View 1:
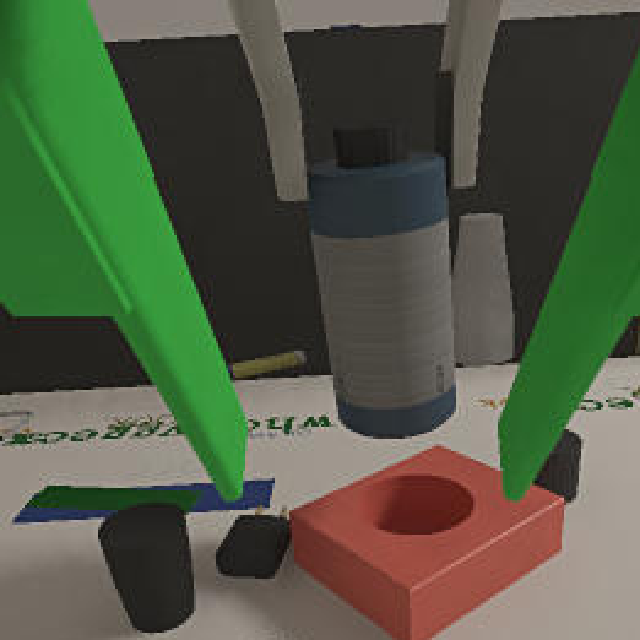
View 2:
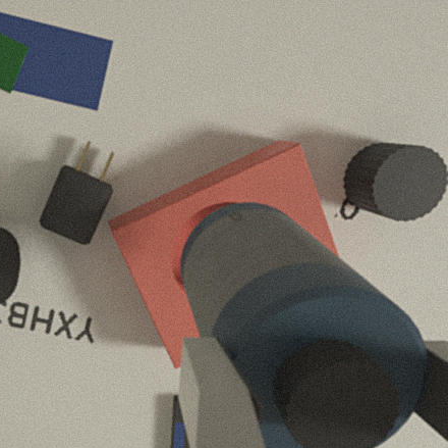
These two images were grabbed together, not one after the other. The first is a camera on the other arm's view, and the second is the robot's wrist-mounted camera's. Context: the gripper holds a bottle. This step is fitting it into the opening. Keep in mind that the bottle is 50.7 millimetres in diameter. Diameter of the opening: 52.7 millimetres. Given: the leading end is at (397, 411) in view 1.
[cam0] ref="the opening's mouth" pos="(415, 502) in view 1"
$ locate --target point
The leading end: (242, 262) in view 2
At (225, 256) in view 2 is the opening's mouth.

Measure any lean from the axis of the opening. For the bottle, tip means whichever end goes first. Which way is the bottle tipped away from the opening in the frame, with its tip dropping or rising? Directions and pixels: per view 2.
rising

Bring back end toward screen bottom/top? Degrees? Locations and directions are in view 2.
Toward screen top, 3.5°

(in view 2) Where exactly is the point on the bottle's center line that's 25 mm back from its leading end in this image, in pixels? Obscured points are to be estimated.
(255, 283)

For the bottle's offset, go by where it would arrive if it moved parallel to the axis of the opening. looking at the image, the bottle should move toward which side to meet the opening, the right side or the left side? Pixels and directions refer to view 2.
the right side

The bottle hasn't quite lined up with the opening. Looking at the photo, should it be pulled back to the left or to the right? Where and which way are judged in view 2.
It should be pulled back to the right.

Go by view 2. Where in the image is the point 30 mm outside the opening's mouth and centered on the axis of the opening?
(243, 273)

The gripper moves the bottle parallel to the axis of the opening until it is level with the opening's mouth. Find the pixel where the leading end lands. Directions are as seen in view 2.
(217, 241)

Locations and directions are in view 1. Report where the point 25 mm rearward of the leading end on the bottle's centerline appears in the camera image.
(391, 358)

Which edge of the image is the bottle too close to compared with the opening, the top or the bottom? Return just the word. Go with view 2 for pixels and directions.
top

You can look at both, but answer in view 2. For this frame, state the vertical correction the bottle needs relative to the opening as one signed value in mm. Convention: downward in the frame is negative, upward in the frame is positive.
-7.7 mm

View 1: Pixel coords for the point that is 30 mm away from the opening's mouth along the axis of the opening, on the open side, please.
(413, 442)

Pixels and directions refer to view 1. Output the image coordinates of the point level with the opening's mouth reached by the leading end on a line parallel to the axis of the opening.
(400, 496)

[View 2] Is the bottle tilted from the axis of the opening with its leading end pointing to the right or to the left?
Right

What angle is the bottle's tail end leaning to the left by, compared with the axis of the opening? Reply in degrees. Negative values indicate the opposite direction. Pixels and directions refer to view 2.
4.1

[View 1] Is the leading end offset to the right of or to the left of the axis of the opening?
Left

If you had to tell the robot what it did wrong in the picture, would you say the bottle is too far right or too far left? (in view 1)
I'd say it's too far left.
